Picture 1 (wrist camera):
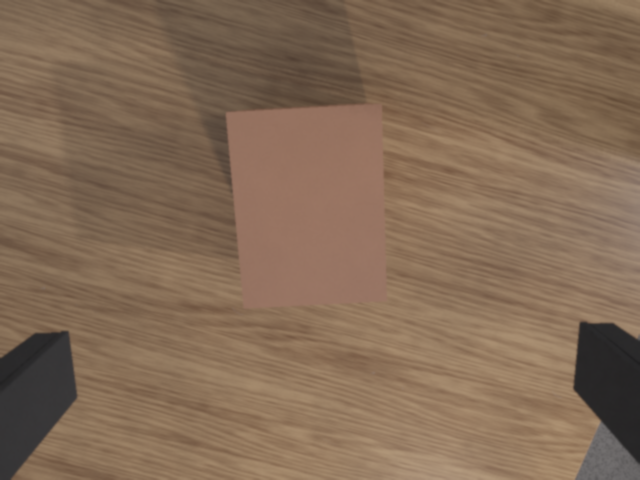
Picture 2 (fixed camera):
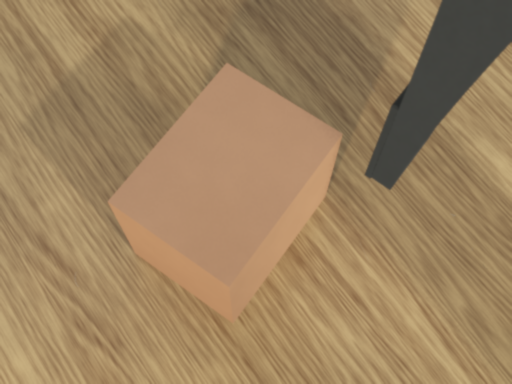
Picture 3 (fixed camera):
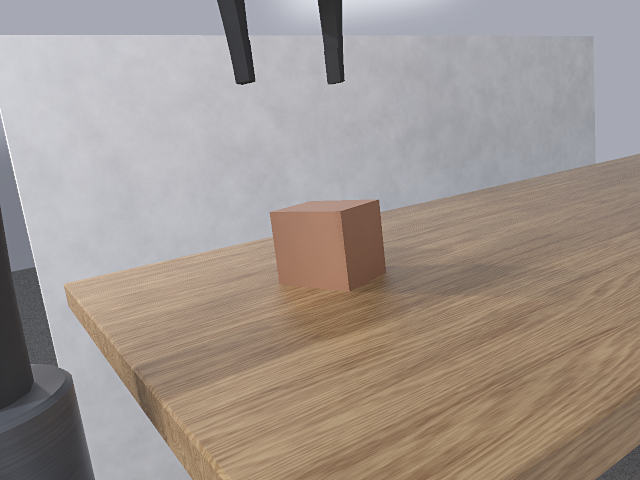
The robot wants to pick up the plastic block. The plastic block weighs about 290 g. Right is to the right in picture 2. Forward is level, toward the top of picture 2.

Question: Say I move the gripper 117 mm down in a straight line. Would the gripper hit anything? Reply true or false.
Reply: false
